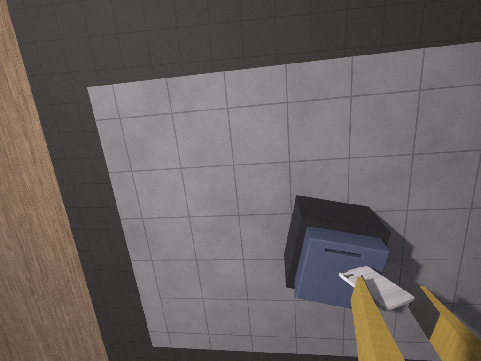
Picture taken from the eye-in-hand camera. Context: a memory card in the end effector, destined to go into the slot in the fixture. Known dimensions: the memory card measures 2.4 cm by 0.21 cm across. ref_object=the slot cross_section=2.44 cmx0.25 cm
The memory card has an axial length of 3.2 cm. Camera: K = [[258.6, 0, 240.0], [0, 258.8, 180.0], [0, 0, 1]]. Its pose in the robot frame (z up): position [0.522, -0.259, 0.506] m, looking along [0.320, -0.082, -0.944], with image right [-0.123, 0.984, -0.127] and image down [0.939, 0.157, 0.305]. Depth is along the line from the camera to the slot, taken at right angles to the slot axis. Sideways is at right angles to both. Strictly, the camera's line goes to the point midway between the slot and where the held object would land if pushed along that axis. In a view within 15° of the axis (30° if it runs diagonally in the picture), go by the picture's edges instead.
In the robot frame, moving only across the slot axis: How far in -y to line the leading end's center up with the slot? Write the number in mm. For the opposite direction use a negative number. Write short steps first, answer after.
Move right ≈ -1.2 mm, along [-0.55, 0.83, 0.00]
Move away from the camera ≈ -4.6 mm, along [0.83, 0.55, 0.00]
y: -1.2 × 0.83 + -4.6 × 0.55 = -3.5 mm
Final answer: 3.5
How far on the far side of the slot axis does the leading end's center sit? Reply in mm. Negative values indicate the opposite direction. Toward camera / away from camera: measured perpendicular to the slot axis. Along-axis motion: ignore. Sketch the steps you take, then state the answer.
Leading end at (352,270), slot at (343,253)
Gap along the axis ≈ 12.8 mm
Pushed straight in, it lands at (347,258)
Its miss has a component of 5.9 px away from the camera
Scale that way ≈ 1.3 px/mm
Offset = 5.9 / 1.3 = 4.5 mm
Final answer: 4.5
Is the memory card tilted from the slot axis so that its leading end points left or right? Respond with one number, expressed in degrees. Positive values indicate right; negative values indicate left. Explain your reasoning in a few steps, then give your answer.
Leading end at (352,270)
30 mm back along its center line: (397,301)
If it were straight, that would be at (369,306)
The difference has a component of 29.1 px right
At about 2.01 px/mm, that's 29.1 / 2.01 = 14.5 mm
Its back end leans asin(14.5 / 30) = 29° that way, so its leading end points left
Final answer: -29
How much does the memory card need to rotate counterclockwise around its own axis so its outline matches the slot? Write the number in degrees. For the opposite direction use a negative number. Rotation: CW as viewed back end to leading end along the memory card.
-2
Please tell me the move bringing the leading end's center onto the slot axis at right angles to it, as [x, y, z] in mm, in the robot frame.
[-3.1, -3.6, 0.0]
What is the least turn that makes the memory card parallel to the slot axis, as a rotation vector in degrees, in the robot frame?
[32, 5, 0]
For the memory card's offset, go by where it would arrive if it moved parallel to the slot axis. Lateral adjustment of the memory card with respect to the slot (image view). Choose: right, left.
Left
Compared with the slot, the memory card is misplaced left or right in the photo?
Right
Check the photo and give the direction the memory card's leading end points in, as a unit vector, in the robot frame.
[0.09, -0.52, -0.85]
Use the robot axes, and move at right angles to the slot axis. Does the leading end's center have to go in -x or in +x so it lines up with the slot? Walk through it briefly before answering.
Move right ≈ -1.2 mm, along [-0.55, 0.83, 0.00]
Move away from the camera ≈ -4.6 mm, along [0.83, 0.55, 0.00]
x: -1.2 × -0.55 + -4.6 × 0.83 = -3.2 mm
Final answer: -x
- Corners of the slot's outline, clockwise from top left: (325,248), (362,255), (361,258), (324,251)
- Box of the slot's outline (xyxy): [324, 248, 362, 258]
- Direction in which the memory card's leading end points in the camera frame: [-0.42, -0.26, 0.87]
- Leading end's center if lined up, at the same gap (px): (348,265)
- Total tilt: 32 degrees
